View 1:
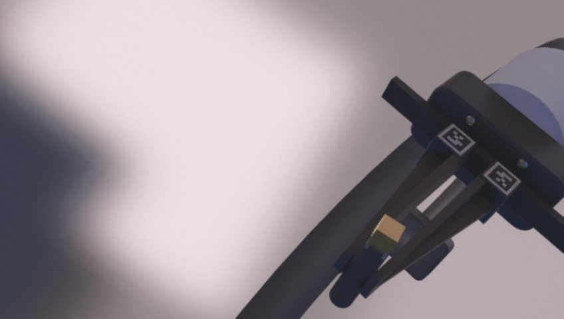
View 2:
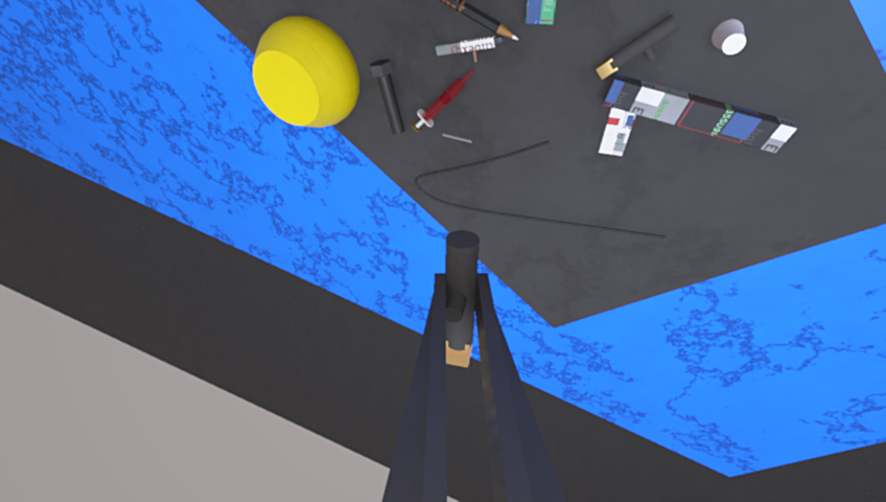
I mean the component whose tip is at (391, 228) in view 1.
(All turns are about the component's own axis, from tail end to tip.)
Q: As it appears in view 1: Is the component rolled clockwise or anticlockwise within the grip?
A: anticlockwise
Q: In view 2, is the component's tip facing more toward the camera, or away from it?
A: away
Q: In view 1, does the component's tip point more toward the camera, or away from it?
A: toward
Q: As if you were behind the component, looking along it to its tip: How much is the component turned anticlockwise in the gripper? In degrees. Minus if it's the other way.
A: -14
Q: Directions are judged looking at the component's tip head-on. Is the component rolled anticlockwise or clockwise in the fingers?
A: anticlockwise
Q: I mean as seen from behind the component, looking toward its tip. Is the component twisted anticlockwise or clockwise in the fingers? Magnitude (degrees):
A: clockwise, 14°
